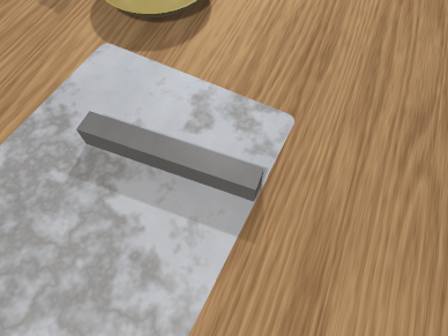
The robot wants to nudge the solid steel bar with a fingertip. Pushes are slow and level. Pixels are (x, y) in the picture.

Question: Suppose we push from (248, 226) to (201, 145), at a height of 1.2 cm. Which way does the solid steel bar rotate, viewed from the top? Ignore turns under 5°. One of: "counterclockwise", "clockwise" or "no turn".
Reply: counterclockwise
